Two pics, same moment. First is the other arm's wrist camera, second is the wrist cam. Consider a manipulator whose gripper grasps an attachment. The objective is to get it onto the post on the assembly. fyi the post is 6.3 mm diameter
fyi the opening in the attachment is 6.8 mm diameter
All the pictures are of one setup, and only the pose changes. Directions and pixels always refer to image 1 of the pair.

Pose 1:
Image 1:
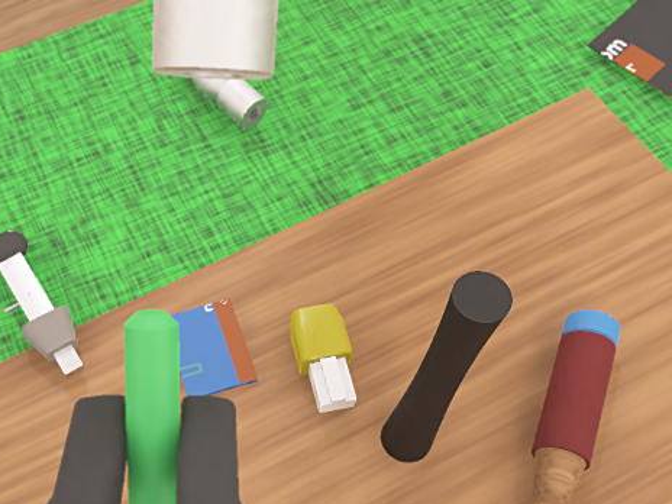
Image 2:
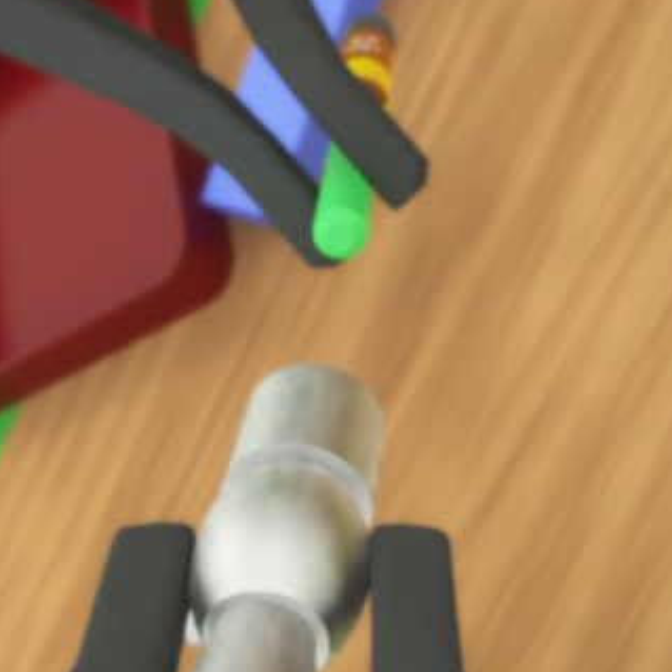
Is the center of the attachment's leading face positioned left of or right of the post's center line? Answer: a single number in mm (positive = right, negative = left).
7.2
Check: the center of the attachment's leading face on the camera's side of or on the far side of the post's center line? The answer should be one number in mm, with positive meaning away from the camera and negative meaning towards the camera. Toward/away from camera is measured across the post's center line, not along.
5.3

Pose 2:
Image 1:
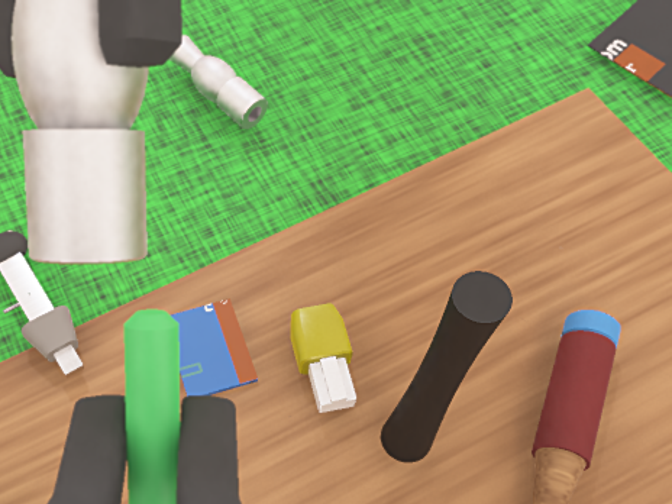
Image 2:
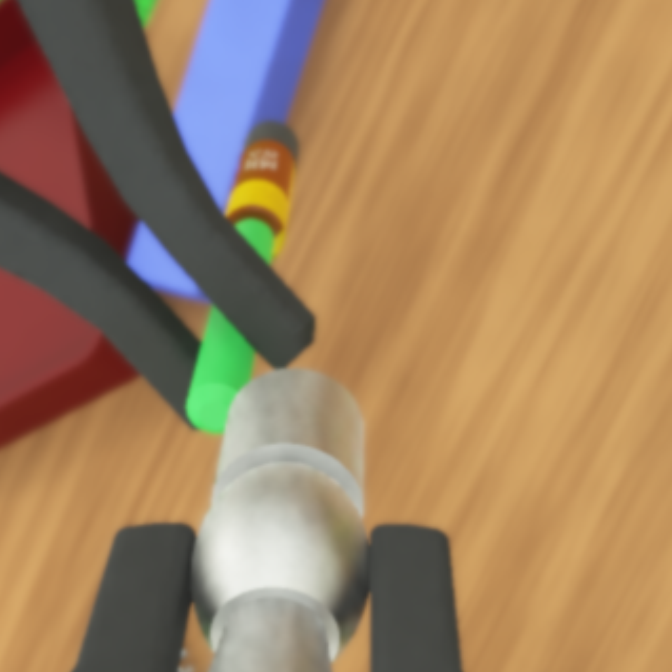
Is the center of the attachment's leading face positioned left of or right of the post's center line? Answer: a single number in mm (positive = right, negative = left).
-7.0
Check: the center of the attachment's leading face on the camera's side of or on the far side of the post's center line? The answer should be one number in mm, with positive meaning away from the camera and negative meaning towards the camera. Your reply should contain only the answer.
5.7

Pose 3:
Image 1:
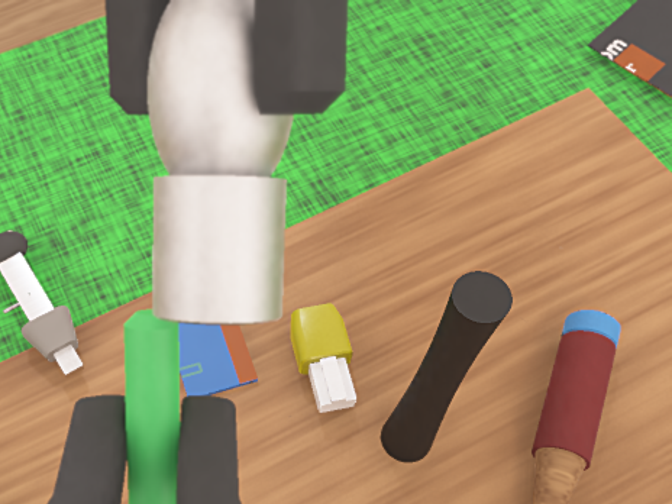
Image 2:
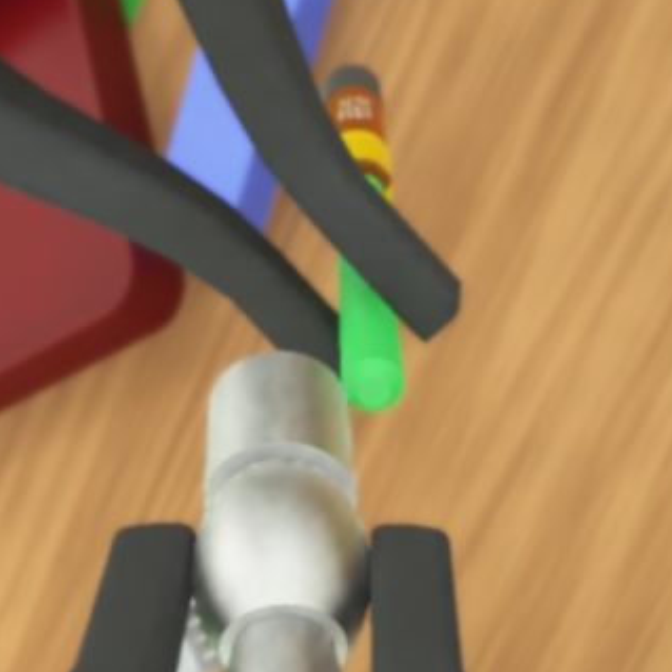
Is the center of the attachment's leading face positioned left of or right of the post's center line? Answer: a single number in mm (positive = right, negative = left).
7.3
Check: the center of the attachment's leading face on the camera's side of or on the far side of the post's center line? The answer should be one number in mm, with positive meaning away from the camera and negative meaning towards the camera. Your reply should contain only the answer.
-6.2

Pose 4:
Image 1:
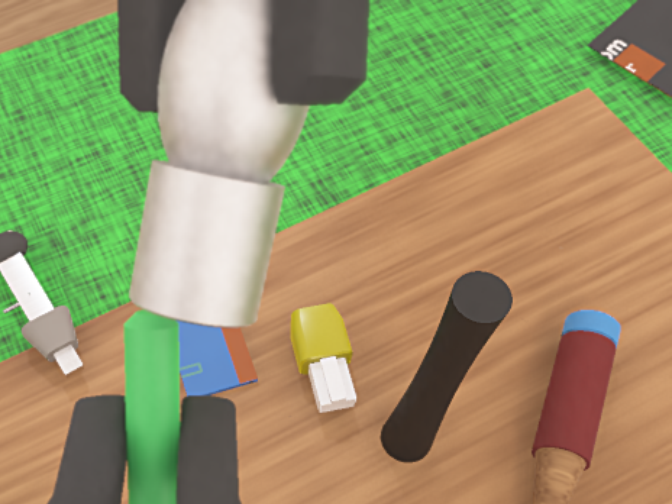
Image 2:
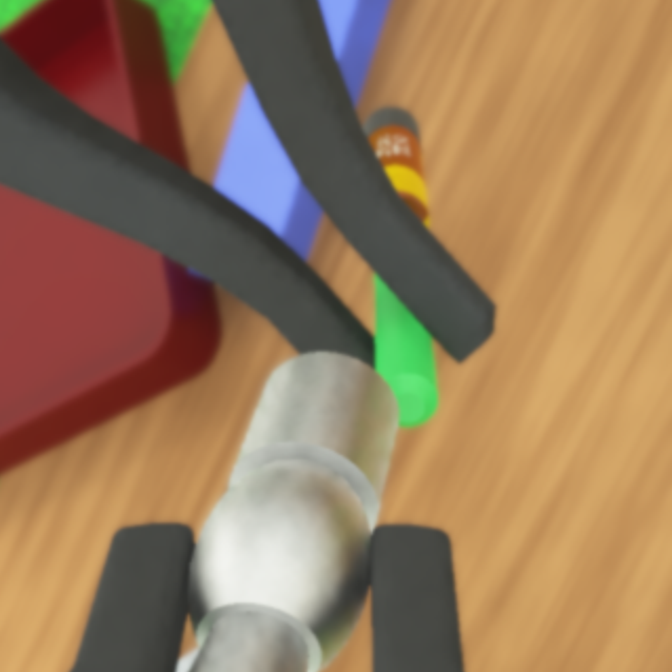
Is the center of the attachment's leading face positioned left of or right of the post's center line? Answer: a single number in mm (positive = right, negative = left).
4.6
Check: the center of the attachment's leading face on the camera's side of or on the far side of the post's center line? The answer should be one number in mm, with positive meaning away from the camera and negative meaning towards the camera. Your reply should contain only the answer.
-6.2
